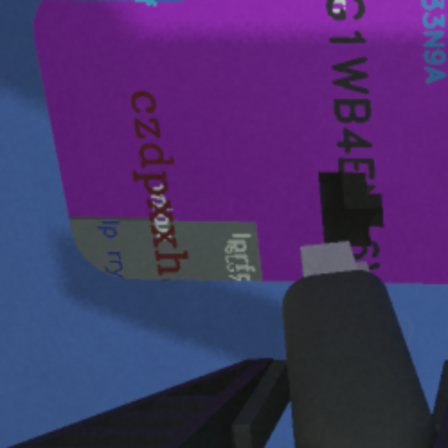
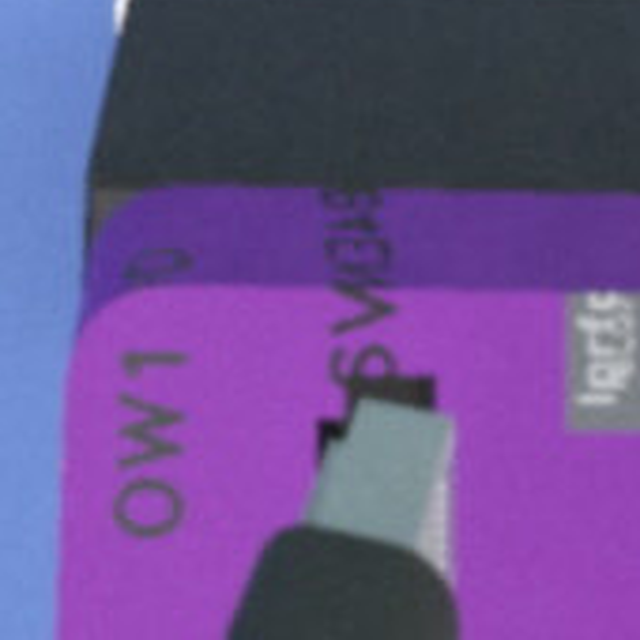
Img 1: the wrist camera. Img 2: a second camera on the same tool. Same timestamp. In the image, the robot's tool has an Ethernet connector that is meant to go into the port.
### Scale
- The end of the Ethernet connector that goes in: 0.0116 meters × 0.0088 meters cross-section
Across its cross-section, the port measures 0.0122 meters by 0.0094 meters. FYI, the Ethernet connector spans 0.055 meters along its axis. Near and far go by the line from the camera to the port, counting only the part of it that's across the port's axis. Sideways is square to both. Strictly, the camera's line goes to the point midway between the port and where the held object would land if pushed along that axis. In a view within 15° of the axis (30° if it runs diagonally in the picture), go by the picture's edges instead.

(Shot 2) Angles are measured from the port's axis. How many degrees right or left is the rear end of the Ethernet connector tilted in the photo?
18° left.
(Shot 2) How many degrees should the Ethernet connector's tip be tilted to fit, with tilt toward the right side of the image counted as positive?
-18°
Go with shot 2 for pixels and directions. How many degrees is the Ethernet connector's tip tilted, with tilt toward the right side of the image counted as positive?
18°
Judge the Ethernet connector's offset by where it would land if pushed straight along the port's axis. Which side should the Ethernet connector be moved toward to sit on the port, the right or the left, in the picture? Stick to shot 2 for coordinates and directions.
left
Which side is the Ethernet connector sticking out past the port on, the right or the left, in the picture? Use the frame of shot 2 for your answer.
right
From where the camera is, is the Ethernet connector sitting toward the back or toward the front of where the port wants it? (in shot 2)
front
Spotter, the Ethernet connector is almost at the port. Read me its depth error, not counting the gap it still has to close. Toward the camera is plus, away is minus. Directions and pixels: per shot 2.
+5.3 mm
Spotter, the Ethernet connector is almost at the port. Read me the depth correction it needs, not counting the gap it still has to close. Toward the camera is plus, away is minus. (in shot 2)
-5.3 mm
